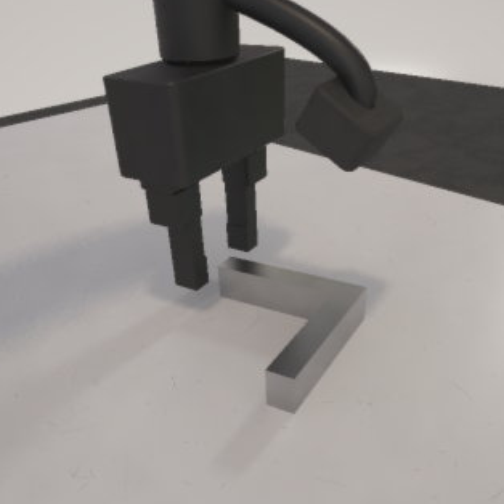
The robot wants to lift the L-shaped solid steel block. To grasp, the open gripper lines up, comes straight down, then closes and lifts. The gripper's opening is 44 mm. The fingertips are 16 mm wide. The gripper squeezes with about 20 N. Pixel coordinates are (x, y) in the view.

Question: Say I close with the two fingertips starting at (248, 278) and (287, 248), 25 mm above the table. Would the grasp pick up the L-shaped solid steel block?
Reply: No.
